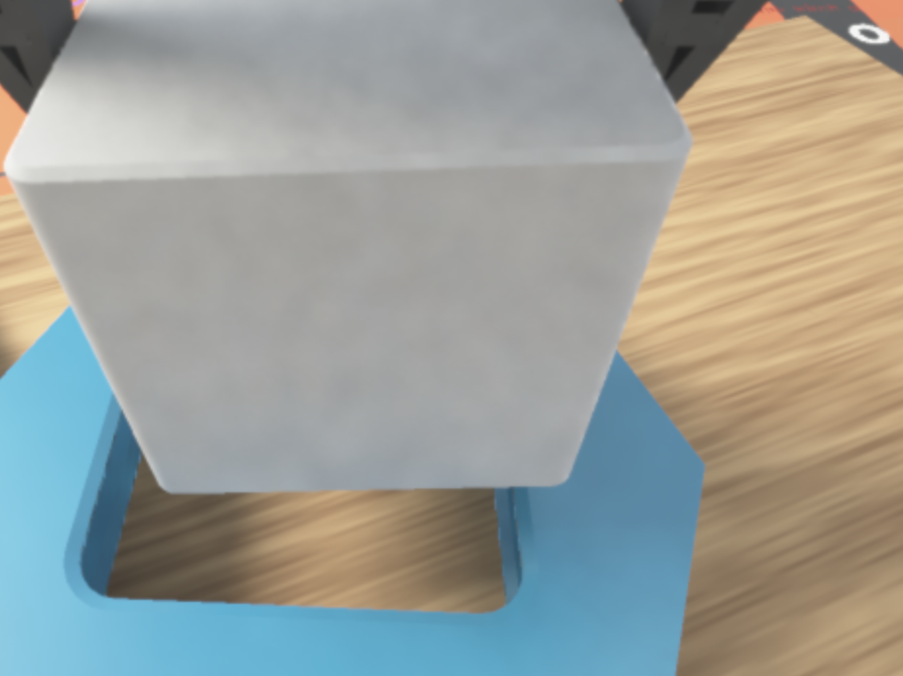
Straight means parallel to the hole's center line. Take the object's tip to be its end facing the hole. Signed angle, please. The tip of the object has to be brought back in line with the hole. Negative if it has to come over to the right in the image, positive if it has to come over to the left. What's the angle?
2°
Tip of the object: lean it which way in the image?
Left
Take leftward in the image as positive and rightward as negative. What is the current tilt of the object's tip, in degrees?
-2°
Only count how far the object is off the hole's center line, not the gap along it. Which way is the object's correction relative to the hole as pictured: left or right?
Left
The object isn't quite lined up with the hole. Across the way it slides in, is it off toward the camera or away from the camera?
away
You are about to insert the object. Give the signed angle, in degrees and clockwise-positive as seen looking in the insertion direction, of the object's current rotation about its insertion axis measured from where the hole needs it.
-2°
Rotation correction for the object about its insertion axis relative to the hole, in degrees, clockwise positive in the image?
+2
